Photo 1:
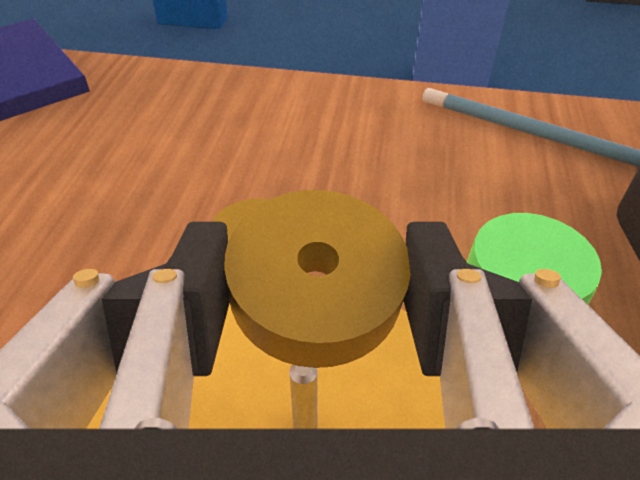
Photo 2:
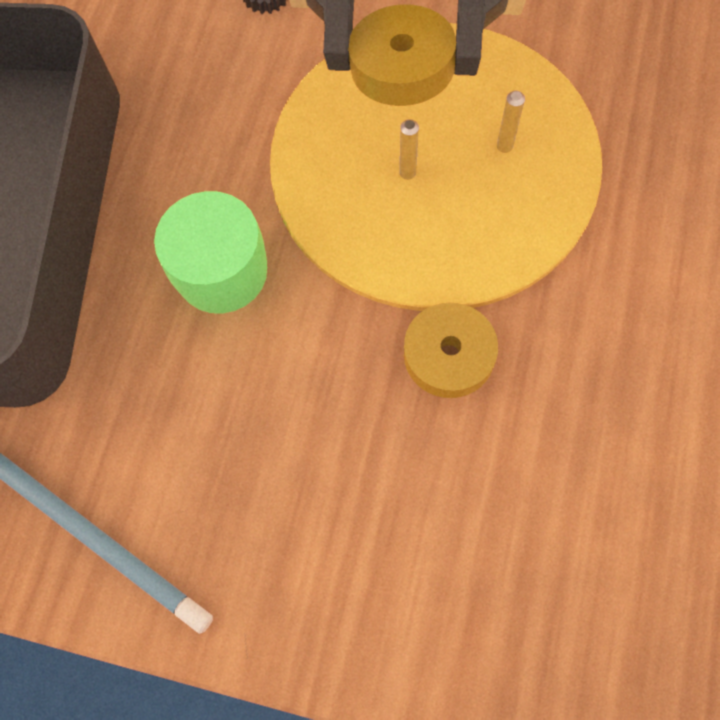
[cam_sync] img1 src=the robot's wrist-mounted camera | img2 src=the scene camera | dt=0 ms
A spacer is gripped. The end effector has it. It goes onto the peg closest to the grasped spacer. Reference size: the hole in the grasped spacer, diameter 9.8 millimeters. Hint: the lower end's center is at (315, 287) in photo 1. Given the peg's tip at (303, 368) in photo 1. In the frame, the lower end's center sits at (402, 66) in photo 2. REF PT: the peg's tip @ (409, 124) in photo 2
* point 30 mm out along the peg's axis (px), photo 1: (301, 309)
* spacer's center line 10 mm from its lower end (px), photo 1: (317, 265)
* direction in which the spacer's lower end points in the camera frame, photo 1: [-0.05, 0.61, 0.79]
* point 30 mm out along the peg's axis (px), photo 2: (411, 82)
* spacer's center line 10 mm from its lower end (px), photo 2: (402, 47)
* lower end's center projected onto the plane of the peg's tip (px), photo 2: (401, 123)
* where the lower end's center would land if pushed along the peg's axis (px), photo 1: (315, 369)
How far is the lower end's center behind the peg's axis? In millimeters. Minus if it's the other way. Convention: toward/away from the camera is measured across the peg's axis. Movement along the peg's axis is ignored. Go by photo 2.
0.4
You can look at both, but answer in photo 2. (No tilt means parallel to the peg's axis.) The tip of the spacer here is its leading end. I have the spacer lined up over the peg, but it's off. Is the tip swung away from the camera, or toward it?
Toward the camera.
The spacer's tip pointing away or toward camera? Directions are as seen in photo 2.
toward
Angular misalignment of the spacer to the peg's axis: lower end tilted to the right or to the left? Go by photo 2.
right
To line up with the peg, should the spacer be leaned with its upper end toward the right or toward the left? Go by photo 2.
Its upper end should be leaned toward the right.
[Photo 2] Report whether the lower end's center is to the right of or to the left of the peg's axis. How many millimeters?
left, 3.8 mm
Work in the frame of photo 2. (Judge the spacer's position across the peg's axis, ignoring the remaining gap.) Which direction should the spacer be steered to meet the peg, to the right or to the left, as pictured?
It should be steered to the right.
